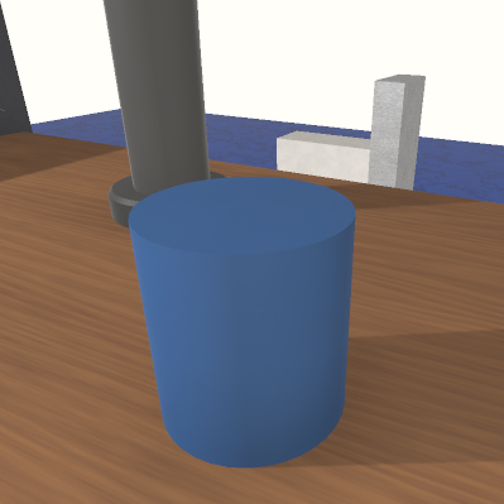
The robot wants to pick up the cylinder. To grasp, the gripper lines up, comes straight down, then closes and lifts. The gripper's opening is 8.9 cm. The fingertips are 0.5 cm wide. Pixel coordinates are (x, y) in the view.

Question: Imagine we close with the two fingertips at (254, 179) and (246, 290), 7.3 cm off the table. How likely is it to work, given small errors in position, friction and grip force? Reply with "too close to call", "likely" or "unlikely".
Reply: likely
